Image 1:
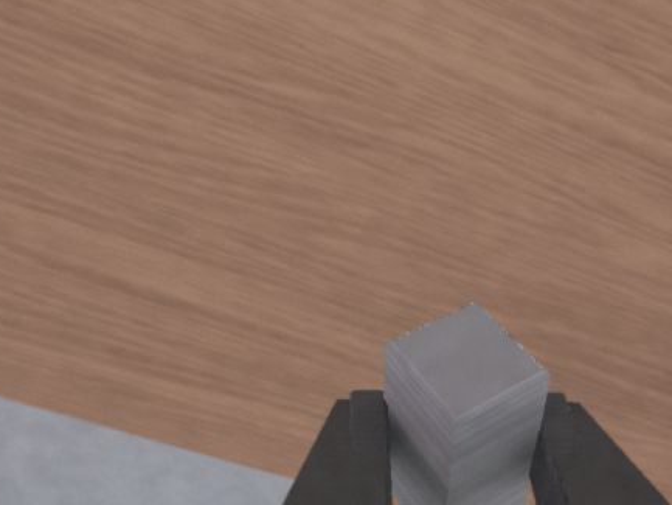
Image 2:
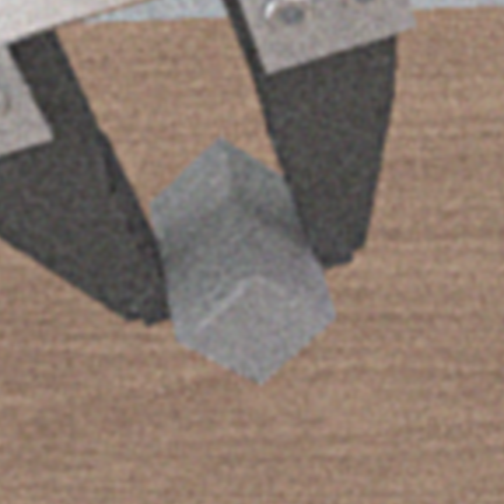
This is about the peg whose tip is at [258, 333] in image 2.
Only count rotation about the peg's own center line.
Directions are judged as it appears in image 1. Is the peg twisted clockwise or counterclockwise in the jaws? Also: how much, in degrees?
31° counterclockwise
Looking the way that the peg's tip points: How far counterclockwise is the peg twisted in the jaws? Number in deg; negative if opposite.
-31
